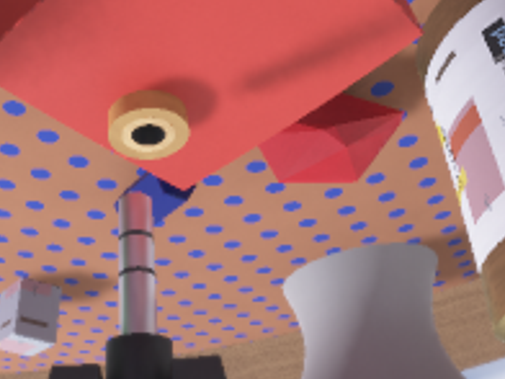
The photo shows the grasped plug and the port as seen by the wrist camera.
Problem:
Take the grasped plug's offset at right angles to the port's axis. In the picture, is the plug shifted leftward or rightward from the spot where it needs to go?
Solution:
It's shifted leftward.
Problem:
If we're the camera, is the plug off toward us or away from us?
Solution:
away from us
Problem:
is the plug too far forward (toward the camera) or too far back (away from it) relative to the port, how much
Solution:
too far back, 4.5 mm
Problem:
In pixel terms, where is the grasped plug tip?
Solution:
[135, 198]
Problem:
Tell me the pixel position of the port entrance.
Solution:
[148, 135]
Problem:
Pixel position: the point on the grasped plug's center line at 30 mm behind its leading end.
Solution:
[139, 344]
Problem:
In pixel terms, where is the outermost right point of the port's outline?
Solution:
[166, 134]
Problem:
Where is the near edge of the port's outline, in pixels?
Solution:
[148, 123]
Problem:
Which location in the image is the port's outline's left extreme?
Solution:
[131, 135]
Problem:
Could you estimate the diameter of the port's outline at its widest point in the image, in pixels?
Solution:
35 px
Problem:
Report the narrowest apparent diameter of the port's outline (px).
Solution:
22 px
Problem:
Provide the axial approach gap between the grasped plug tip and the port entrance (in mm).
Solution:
11.9 mm
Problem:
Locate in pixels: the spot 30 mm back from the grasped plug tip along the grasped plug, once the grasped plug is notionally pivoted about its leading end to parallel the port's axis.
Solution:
[139, 344]
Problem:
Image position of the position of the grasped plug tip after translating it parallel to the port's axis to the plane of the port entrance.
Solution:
[133, 149]
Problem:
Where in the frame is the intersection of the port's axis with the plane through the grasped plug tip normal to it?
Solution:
[151, 184]
